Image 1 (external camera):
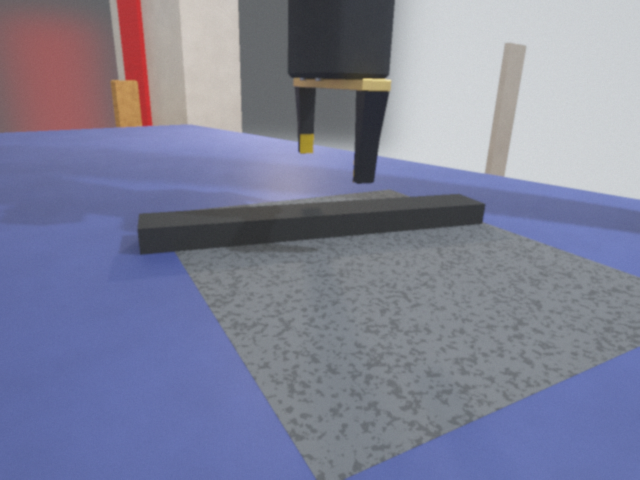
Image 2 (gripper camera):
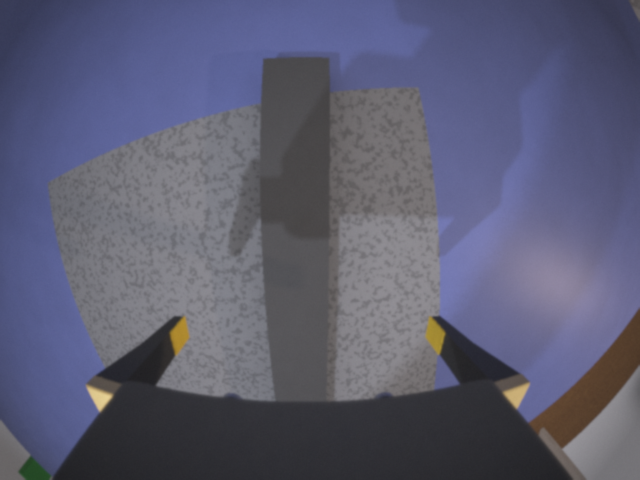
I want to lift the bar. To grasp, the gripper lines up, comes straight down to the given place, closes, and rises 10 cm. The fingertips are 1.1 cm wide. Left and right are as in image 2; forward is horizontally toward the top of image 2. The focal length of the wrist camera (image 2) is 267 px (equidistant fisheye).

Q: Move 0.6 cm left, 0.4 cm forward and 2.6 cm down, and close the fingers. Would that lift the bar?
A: No
